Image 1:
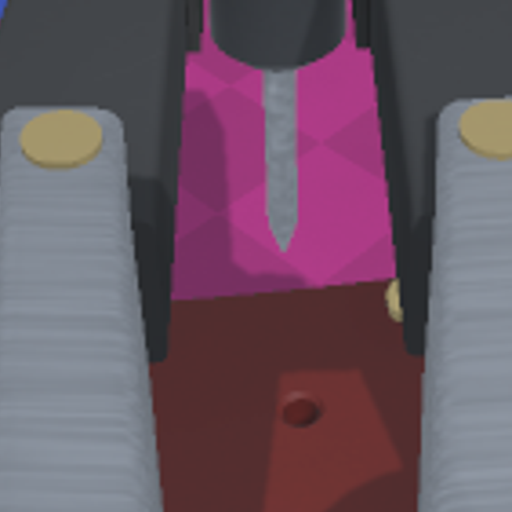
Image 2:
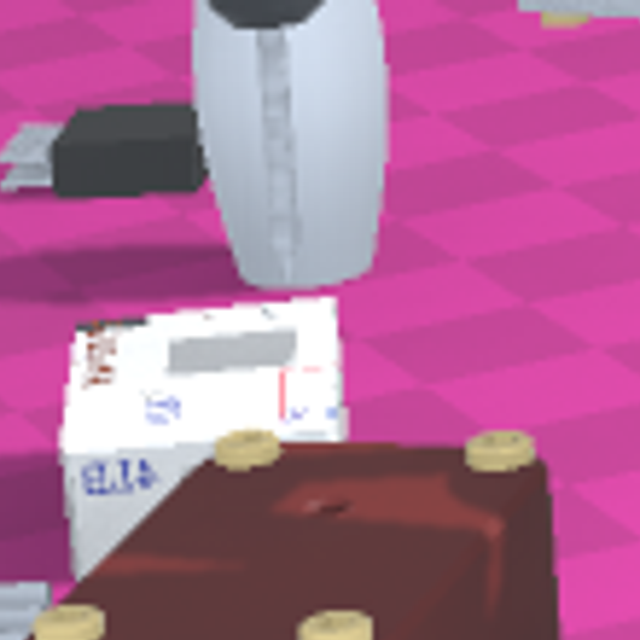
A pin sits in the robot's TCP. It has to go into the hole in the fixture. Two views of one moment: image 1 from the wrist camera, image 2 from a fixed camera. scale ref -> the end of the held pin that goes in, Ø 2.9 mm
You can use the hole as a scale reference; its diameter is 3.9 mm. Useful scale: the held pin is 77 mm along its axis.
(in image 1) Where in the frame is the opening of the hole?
(300, 409)
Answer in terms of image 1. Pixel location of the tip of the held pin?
(283, 251)
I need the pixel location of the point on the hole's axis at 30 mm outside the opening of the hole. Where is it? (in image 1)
(279, 217)
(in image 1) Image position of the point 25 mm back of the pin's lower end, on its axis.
(278, 52)
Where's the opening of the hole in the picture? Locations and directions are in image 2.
(326, 506)
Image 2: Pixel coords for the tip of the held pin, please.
(288, 281)
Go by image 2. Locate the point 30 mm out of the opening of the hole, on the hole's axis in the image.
(301, 217)
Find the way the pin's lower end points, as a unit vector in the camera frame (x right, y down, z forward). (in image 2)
[0.11, 0.91, 0.40]
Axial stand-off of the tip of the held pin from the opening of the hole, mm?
23.4 mm
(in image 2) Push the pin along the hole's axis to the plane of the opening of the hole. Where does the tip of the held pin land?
(308, 506)
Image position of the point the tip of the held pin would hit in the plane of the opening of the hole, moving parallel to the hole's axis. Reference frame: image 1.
(299, 395)
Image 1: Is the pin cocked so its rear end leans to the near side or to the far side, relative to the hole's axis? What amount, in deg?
0°
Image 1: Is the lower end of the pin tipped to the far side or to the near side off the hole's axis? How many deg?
0°
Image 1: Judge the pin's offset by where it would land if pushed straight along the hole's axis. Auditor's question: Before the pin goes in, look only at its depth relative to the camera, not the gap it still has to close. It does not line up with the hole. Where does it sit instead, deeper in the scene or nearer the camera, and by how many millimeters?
Deeper in the scene, 2.0 mm
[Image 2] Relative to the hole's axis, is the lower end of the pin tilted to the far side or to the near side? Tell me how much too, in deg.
Near side, 3°
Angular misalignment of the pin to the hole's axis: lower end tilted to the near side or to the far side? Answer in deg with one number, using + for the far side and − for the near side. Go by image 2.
-3
